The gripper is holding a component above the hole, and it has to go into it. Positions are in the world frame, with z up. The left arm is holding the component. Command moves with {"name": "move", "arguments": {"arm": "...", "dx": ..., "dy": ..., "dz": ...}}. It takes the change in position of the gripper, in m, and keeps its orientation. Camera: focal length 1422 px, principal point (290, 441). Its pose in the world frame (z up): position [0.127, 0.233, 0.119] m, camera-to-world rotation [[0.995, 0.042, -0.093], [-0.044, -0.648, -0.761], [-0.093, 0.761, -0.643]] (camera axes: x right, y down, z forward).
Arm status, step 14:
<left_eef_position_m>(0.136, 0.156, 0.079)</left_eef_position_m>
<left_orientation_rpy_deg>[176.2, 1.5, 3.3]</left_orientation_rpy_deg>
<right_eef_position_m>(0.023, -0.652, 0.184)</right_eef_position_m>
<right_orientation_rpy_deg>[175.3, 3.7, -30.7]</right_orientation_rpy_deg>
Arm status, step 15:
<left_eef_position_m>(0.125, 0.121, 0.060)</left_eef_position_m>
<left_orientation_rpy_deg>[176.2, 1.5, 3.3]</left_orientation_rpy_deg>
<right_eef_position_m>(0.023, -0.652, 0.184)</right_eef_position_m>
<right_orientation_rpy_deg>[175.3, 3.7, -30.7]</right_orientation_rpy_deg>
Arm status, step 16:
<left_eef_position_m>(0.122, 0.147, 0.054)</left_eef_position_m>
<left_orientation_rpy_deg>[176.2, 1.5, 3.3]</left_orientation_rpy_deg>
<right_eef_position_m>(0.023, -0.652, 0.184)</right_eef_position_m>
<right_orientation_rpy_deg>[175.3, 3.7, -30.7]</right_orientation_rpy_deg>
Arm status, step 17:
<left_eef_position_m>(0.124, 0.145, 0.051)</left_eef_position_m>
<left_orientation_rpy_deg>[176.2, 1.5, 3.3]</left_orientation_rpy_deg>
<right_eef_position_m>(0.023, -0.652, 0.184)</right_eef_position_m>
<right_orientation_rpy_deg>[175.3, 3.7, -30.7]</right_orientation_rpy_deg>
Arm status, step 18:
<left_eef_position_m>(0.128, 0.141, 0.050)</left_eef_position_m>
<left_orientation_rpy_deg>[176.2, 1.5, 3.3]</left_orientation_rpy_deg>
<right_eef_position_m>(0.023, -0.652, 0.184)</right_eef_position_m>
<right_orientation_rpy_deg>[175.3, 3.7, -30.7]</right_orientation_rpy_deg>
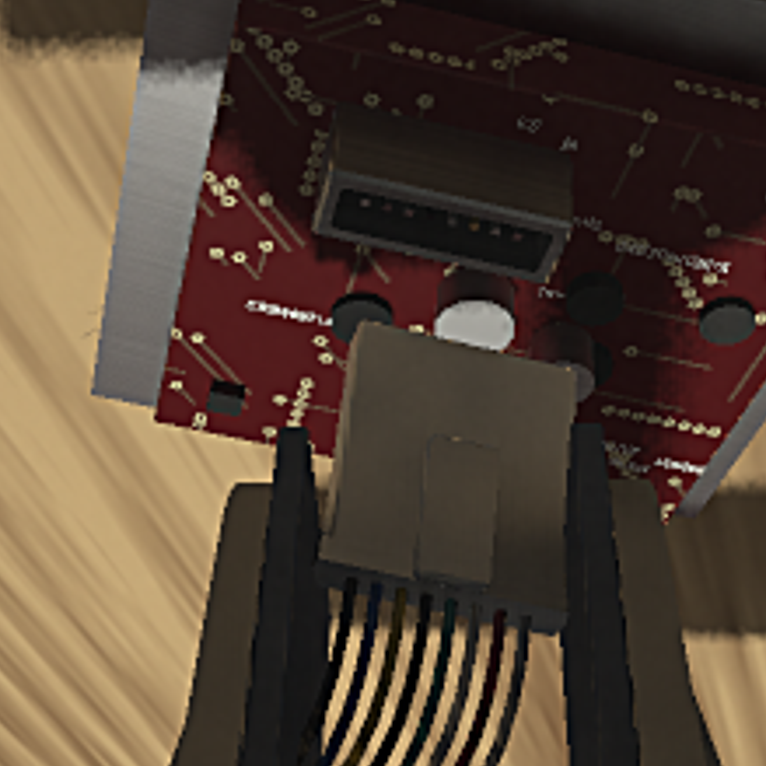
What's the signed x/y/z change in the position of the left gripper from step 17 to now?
(0.004, -0.004, -0.001)

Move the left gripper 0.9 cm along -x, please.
{"name": "move", "arguments": {"arm": "left", "dx": -0.009, "dy": 0.000, "dz": 0.000}}

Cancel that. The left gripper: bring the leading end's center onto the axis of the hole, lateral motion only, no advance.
{"name": "move", "arguments": {"arm": "left", "dx": -0.002, "dy": 0.004, "dz": 0.000}}
